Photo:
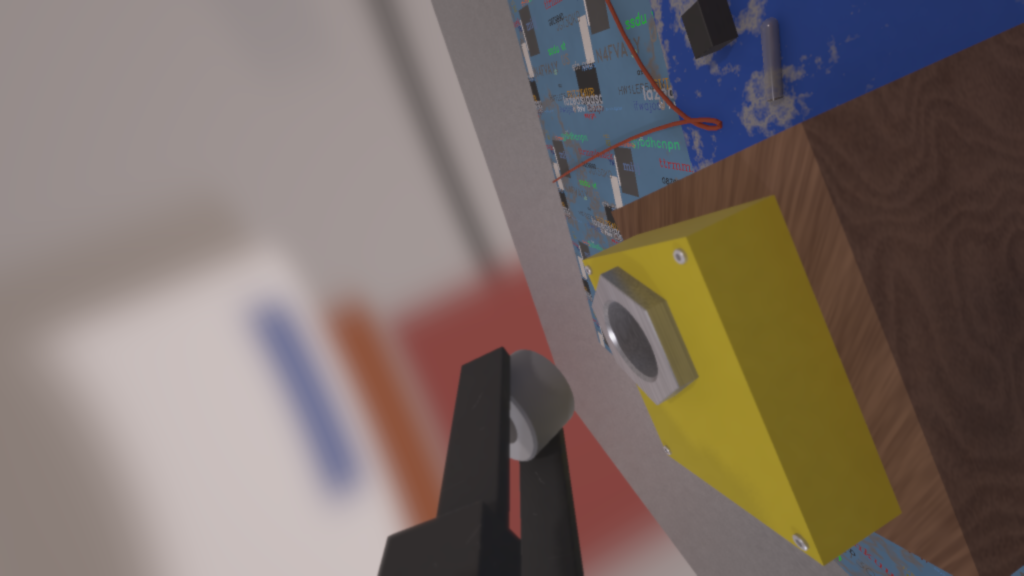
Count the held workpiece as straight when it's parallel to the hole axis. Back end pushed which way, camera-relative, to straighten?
Away from the camera.
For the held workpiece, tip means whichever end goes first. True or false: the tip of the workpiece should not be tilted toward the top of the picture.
True
